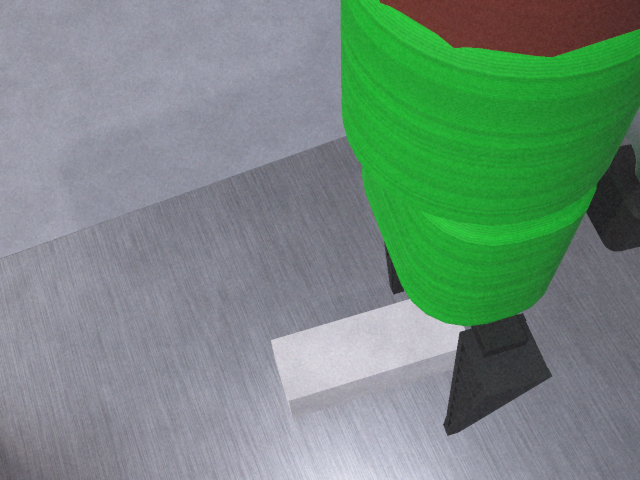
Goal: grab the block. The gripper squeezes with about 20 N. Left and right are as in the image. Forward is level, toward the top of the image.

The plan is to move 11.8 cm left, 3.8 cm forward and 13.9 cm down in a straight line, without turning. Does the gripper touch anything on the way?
No.
